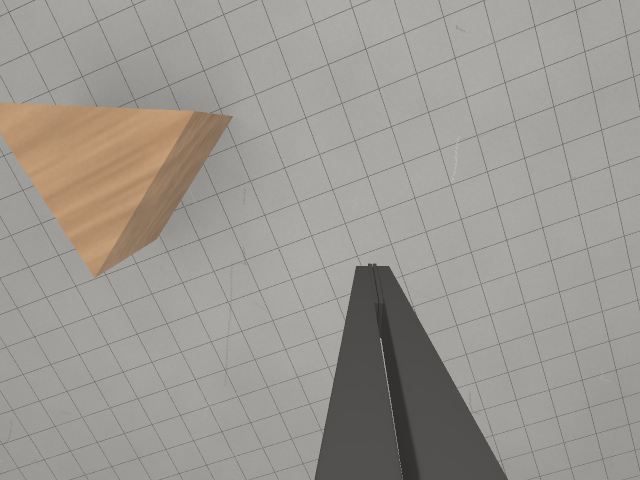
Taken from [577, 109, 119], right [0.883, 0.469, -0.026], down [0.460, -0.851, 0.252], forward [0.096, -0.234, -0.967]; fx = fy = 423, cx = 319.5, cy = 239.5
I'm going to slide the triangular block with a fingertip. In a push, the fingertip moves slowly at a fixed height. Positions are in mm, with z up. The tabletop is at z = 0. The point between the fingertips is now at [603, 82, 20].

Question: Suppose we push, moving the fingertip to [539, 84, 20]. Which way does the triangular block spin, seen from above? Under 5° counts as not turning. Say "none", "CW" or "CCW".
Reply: CCW
